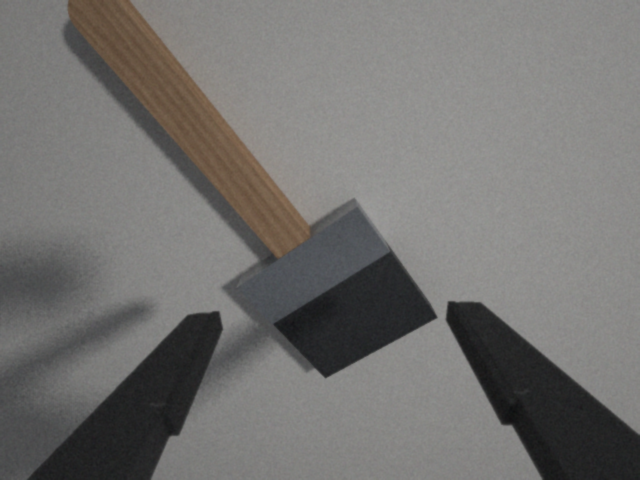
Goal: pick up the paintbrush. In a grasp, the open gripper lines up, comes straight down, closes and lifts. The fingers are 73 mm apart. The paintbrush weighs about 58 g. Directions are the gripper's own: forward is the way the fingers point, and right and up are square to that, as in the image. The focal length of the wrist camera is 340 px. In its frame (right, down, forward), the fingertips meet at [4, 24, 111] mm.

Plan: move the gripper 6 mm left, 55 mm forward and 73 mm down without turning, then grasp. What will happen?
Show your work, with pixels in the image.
Open fingertips: [259, 366] and [389, 361]
Their height above the table: 2 mm
Way in: clear.
The fingers overlap it by 10 mm from their tips.
They only catch its edge, so the first finger pushes it aside.
Answer: A finger catches its edge, and pushes it aside.

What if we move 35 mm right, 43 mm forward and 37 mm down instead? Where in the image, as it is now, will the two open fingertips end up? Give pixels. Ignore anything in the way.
[329, 324] and [481, 318]

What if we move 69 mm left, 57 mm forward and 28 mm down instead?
[130, 300] and [269, 294]
